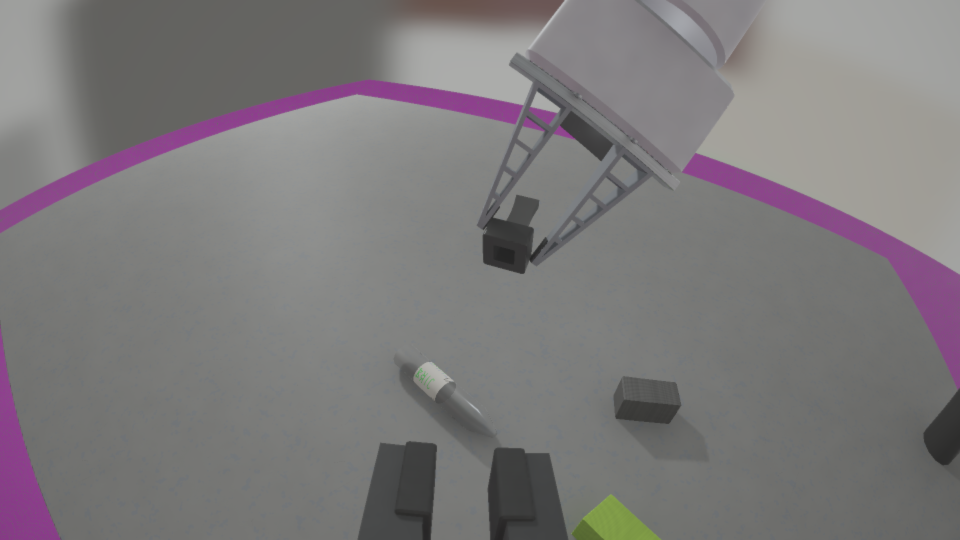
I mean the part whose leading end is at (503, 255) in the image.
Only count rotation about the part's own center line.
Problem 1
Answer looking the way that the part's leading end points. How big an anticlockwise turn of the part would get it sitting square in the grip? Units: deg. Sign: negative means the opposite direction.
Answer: +30

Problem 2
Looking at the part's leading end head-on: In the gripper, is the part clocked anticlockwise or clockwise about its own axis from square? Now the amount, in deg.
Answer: anticlockwise, 30 degrees
